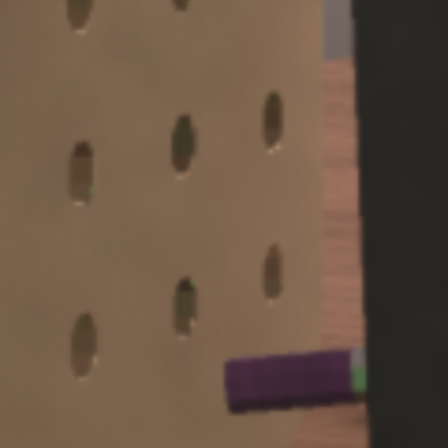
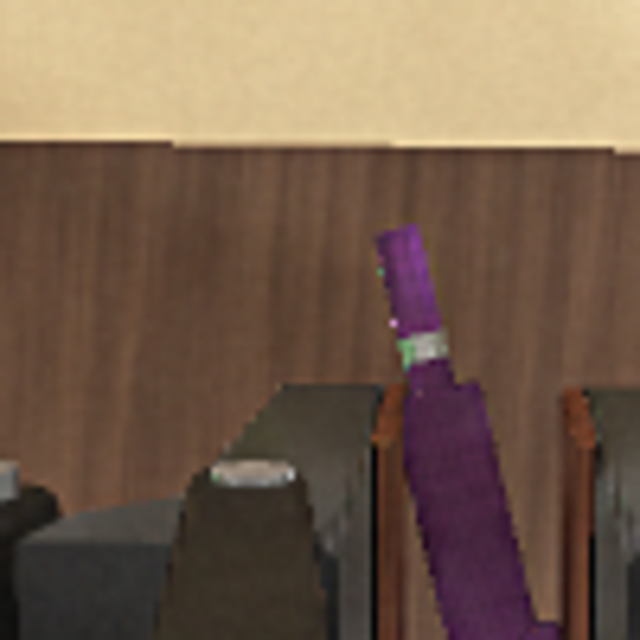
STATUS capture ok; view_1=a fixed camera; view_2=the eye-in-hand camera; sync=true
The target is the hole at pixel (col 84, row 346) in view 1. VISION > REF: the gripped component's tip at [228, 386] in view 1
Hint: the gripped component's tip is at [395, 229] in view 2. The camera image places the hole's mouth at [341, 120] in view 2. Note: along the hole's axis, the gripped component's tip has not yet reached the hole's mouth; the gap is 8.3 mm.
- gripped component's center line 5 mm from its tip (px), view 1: [305, 380]
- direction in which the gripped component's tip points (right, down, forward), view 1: [-0.99, 0.09, 0.13]
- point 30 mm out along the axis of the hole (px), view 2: [341, 513]
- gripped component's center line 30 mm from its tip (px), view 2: [485, 604]
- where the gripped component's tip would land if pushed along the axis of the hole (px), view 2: [395, 119]
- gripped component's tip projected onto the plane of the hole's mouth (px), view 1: [110, 379]

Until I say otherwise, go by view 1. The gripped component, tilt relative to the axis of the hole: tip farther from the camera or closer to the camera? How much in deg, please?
closer, 12°

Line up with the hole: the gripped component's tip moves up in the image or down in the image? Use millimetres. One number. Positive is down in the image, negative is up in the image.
-2.0

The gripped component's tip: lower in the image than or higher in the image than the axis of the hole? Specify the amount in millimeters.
lower, 2.0 mm

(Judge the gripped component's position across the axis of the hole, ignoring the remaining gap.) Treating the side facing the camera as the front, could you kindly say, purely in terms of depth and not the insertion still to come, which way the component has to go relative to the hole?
Toward the front

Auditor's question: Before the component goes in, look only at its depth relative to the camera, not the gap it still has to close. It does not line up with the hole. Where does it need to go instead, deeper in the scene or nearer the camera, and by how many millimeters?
Nearer the camera, 4.6 mm

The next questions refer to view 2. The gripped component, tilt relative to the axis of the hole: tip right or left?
left
